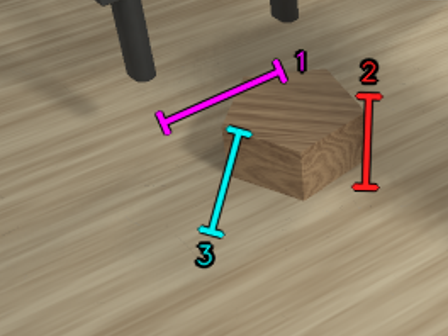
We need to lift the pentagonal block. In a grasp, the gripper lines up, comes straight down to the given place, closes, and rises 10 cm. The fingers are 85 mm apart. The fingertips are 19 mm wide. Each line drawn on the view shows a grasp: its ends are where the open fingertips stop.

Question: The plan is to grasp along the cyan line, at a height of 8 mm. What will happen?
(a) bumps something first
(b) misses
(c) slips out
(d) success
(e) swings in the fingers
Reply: a
